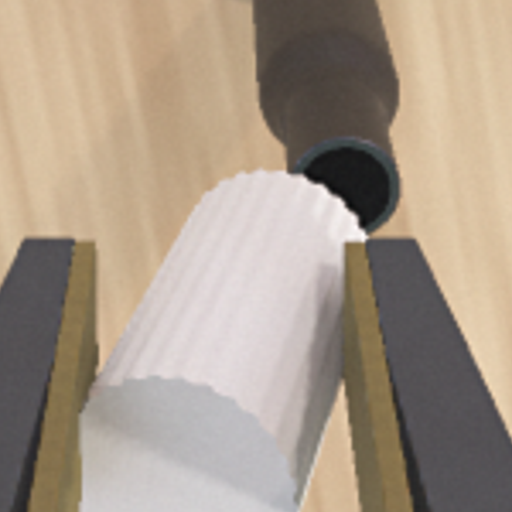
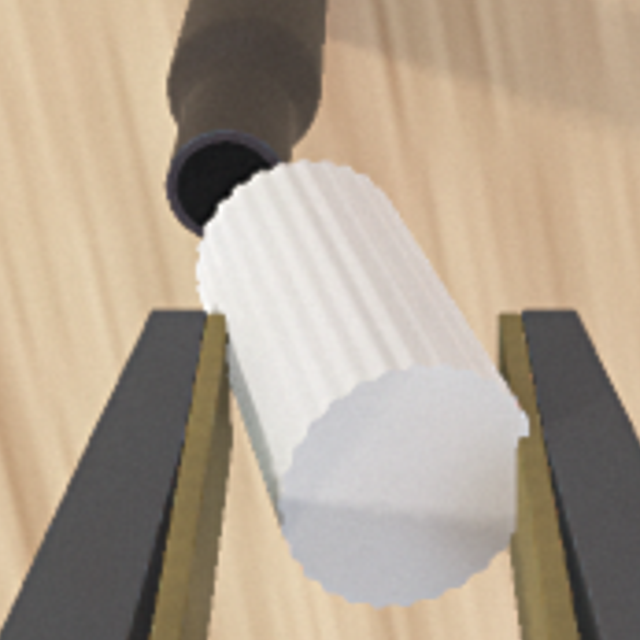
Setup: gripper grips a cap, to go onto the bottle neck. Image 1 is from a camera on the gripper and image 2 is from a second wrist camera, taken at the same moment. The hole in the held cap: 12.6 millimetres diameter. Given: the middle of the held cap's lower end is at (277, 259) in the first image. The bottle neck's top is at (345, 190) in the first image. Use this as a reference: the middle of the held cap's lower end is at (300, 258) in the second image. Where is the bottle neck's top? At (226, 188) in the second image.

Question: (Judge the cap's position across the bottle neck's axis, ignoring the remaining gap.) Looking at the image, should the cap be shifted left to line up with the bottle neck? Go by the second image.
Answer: Yes
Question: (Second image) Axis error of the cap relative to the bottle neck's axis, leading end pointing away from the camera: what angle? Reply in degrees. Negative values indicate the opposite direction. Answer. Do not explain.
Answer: 2
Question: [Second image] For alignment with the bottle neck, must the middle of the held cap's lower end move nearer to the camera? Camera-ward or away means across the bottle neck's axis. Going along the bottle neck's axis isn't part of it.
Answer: no
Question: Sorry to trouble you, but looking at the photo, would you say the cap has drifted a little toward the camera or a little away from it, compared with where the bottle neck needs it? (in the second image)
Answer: toward
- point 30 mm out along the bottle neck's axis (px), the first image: (375, 371)
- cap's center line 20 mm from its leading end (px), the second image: (364, 390)
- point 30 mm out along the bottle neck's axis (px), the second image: (193, 374)
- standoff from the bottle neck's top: 1.30 cm
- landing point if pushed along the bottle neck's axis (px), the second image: (306, 188)
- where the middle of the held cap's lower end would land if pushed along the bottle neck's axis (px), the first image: (272, 190)
